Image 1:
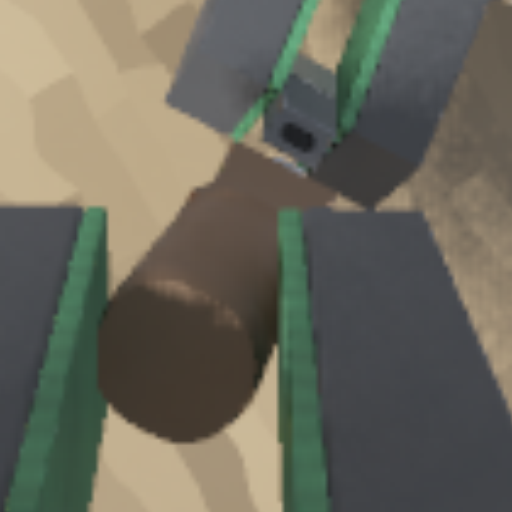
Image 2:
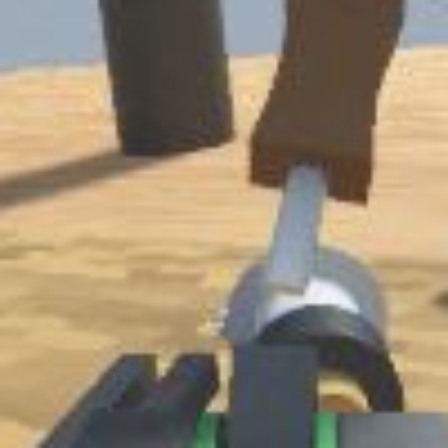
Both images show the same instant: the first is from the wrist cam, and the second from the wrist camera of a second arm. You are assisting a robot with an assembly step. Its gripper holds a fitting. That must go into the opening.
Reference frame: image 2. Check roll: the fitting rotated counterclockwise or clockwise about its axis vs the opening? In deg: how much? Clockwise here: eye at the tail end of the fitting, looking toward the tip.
Unclear from this view: probably between 15 deg clockwise and 18 deg counterclockwise. I'd look again from closer, or from another side.

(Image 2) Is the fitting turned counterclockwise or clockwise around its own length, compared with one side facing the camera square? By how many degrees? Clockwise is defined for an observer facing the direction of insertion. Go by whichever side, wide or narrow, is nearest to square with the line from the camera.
Can't tell exactly from this view: somewhere between 38 deg clockwise and 9 deg counterclockwise. A closer look or another angle would help.
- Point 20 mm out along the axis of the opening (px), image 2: [287, 167]
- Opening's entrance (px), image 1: [298, 137]

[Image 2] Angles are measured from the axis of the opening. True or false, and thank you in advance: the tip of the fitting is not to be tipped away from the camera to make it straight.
True

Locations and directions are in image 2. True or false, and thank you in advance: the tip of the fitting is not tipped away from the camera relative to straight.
False

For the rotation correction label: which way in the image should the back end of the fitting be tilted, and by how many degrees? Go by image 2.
Left, 8°

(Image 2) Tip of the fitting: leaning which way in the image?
Left
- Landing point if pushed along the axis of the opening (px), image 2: [279, 364]
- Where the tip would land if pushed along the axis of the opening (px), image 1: [289, 149]
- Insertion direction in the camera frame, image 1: [0.11, -0.24, 0.96]
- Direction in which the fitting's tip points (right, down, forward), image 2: [-0.19, 0.87, -0.46]
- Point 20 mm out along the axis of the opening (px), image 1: [292, 198]

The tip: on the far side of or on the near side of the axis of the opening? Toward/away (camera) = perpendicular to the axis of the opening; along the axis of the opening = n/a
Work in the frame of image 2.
Far side

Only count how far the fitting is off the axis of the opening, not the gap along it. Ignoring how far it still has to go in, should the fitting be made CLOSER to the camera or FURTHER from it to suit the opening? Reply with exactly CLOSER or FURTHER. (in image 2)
CLOSER

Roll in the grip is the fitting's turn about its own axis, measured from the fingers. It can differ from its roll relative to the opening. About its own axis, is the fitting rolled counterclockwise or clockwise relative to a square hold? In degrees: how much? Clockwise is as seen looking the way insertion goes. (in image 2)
Unclear from this view: probably between 31 deg clockwise and 2 deg counterclockwise. I'd look again from closer, or from another side.
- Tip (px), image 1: [286, 170]
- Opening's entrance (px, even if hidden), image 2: [276, 355]
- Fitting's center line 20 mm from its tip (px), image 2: [321, 114]
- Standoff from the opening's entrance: 7.6 mm
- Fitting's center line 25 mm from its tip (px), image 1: [247, 235]
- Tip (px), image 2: [284, 289]

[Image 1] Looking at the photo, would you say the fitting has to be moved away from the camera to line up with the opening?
No

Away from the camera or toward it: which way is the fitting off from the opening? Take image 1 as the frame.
away
